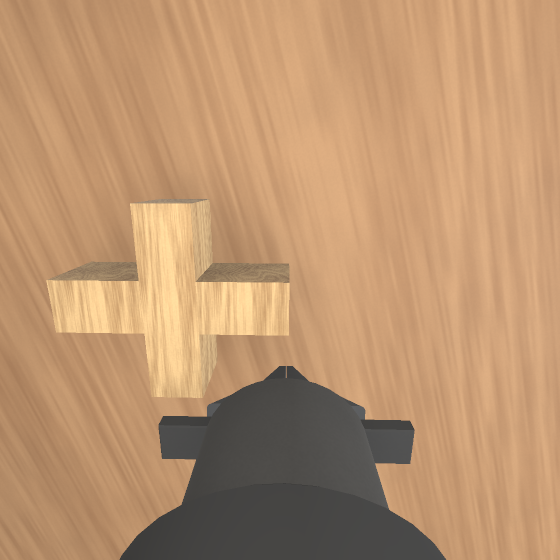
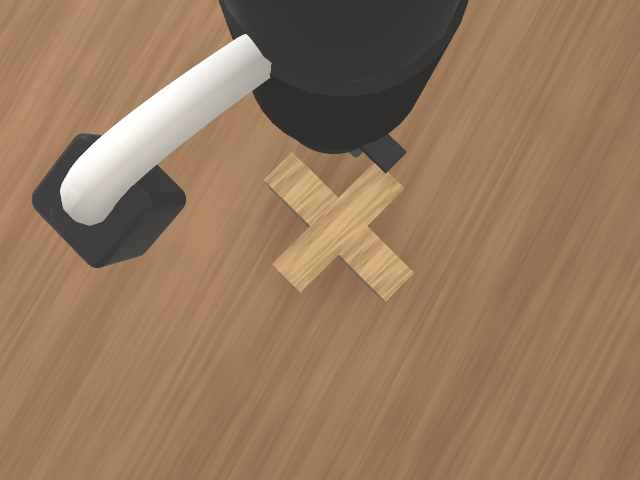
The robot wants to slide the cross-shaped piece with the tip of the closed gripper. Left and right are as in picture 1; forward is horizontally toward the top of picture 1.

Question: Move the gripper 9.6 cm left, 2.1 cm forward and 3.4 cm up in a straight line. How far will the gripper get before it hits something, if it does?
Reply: About 2.8 cm
